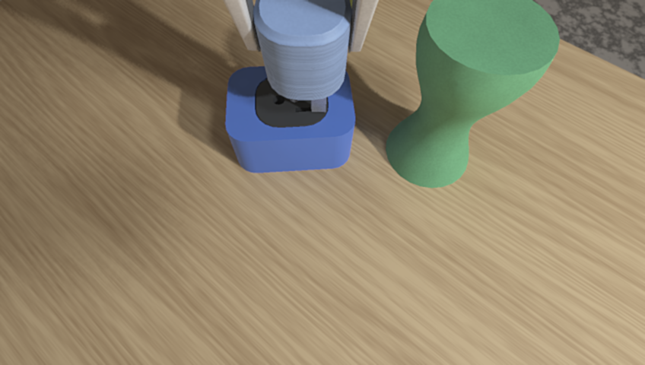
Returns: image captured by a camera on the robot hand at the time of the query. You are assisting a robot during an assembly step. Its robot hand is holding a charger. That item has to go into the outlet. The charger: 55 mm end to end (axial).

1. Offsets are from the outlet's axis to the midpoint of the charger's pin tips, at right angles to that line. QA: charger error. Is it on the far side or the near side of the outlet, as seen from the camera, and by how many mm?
Near side, 2.1 mm
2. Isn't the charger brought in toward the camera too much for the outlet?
Yes
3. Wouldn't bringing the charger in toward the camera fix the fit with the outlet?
No
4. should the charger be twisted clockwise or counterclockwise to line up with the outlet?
counterclockwise
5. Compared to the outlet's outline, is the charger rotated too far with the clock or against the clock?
with
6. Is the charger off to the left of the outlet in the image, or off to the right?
It's off to the right.
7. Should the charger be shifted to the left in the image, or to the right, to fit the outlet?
It should be shifted to the left.
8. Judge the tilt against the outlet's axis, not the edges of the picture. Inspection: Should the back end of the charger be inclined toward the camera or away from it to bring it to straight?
The back end should be inclined 9° away from the camera.
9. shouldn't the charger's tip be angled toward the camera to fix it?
yes
